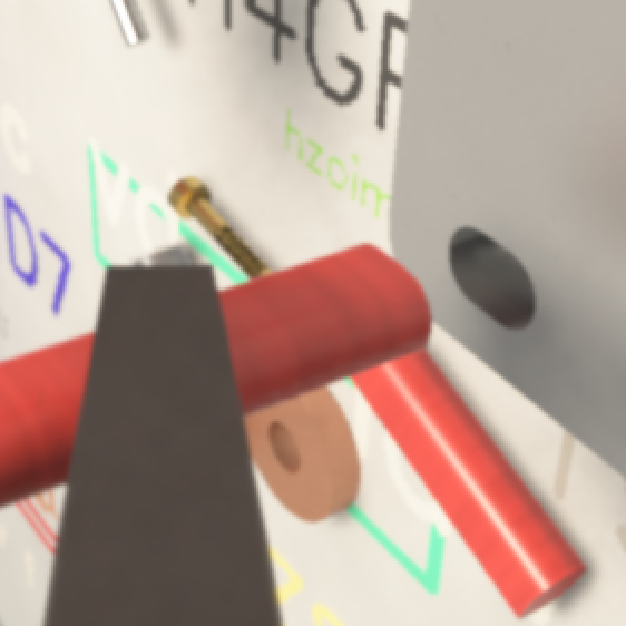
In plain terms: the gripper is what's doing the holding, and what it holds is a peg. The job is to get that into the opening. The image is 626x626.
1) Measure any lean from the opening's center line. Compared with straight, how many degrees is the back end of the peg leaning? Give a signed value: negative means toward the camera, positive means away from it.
-2°
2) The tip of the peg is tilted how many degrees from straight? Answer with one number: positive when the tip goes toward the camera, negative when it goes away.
-2°
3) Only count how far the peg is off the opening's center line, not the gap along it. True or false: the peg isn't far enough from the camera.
True
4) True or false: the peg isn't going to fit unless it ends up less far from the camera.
False
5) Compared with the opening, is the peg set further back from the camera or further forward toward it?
Further forward
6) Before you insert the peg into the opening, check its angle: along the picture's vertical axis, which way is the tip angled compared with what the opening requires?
Down
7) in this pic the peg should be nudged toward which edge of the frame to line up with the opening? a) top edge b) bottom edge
b
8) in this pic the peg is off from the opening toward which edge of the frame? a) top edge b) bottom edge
a
